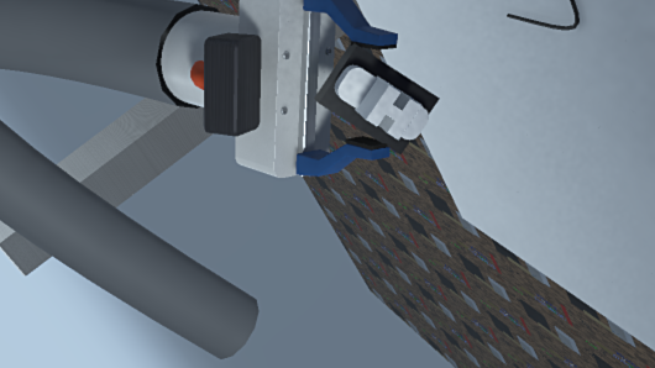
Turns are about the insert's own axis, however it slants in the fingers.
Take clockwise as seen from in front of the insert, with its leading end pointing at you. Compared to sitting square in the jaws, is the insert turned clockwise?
Yes
